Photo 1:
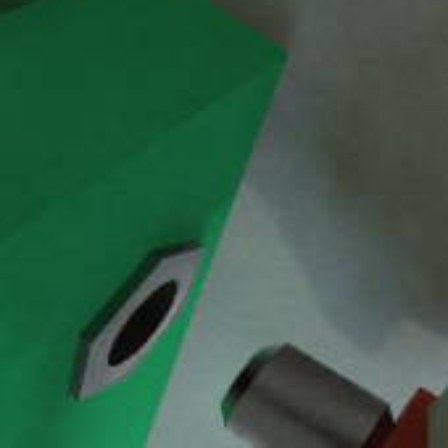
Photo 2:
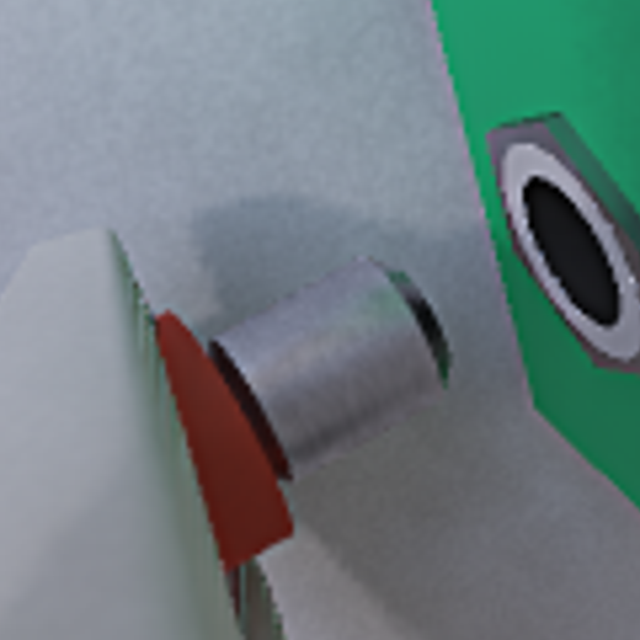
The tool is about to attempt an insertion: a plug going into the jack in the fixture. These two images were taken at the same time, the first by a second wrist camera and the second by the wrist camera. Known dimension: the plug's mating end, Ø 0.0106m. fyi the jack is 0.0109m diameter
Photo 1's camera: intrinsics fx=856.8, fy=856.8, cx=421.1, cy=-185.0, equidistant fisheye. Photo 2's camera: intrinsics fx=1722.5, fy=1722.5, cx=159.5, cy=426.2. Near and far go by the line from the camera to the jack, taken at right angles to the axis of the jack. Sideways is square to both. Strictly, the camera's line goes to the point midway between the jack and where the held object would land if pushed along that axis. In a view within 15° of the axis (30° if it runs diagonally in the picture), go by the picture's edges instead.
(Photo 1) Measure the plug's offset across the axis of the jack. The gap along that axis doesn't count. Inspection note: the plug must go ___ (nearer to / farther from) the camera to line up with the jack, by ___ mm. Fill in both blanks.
Nearer to, 0.9 mm

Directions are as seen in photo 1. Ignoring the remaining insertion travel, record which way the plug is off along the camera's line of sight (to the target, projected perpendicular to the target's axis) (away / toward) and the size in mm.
Away, 0.9 mm

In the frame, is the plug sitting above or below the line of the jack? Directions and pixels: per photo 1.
Above

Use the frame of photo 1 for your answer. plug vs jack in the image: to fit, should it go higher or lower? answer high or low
low

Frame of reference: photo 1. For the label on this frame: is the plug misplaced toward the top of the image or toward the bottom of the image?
Top
